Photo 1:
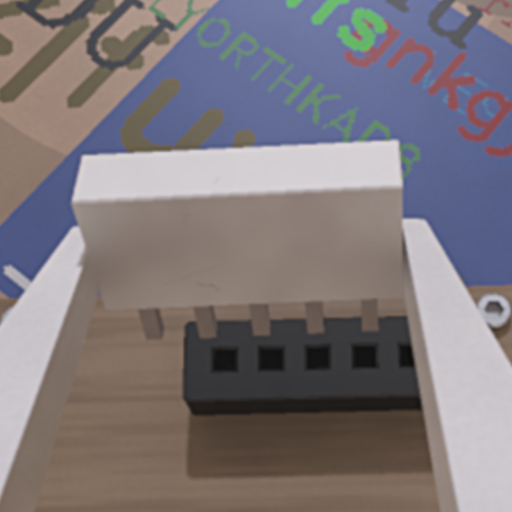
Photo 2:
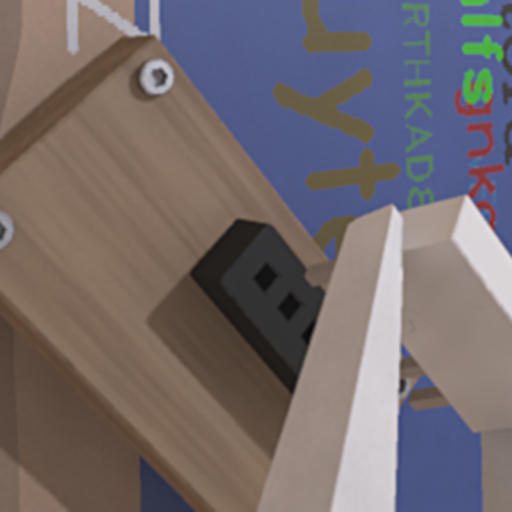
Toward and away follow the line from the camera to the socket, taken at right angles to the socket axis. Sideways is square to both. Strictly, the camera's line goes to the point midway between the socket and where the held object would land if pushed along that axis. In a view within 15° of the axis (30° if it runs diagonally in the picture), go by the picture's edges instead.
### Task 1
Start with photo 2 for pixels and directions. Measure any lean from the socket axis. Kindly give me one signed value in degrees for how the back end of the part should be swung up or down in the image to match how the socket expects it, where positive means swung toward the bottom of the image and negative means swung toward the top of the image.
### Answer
+20.3°
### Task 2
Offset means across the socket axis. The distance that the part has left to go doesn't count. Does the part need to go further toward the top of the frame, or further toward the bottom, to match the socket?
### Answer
Further toward the bottom
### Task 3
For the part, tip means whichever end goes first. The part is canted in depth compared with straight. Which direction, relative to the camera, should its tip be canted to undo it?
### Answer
Away from the camera
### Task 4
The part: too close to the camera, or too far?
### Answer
Too close
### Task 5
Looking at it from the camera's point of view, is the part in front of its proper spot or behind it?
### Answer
front
